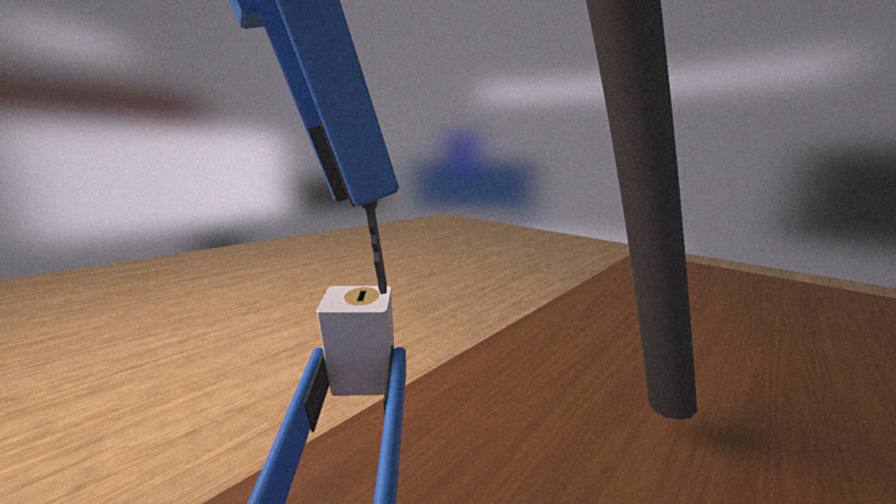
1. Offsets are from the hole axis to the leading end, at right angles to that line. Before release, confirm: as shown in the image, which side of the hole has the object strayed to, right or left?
Right

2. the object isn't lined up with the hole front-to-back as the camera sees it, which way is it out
forward, toward the camera

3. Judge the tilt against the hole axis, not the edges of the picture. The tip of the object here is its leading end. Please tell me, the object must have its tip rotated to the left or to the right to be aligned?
To the left.

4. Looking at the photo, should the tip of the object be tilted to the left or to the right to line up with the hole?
To the left.

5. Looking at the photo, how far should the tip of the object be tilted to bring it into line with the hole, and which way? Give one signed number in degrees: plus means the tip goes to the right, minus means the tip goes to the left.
-4.6°

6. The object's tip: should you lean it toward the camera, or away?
away

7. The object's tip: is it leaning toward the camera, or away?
toward
